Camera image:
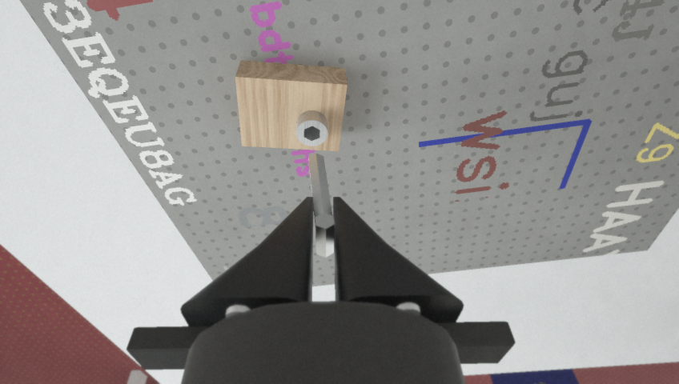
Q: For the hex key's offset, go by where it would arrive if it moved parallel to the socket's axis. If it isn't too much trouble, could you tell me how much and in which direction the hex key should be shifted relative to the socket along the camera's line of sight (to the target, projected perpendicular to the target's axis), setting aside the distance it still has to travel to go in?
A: 3.8 mm toward the camera
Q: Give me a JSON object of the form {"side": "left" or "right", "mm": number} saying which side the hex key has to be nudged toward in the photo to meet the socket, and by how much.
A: {"side": "left", "mm": 1.6}
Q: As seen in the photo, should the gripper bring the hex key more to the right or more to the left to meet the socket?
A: It should bring it more to the left.
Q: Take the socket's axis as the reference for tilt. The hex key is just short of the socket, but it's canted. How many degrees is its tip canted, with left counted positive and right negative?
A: +5°
